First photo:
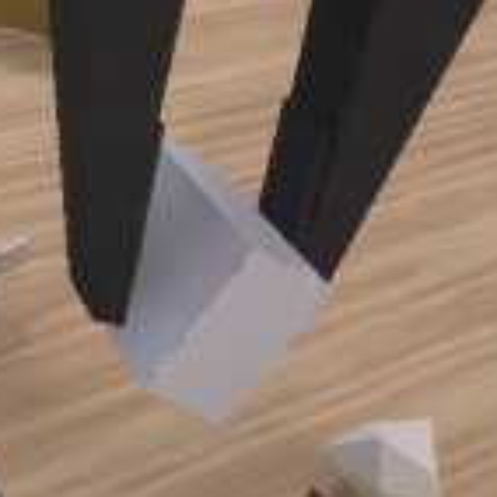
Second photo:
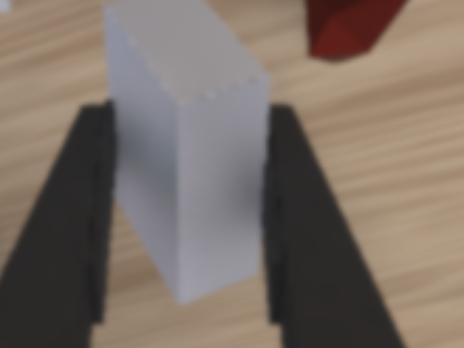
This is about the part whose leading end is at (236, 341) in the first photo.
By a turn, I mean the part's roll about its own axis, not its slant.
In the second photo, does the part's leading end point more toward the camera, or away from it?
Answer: away
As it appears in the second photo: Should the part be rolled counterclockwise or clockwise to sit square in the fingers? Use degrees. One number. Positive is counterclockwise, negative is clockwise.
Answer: -26.3
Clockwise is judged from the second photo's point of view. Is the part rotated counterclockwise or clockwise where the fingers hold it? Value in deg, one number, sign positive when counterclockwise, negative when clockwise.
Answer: +26.3
